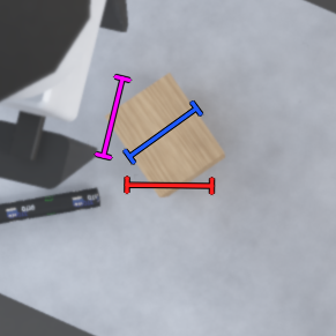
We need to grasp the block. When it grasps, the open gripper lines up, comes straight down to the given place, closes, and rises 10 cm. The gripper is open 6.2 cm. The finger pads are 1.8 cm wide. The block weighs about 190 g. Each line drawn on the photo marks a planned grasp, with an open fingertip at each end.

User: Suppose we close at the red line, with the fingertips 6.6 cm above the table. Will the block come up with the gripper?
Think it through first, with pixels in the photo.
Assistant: Open fingertips: [127, 184] and [211, 186]
Way in: clear.
The fingers overlap it by 1.6 cm from their tips.
They meet a corner or a slope.
That's too steep for friction to hold.
Answer: No
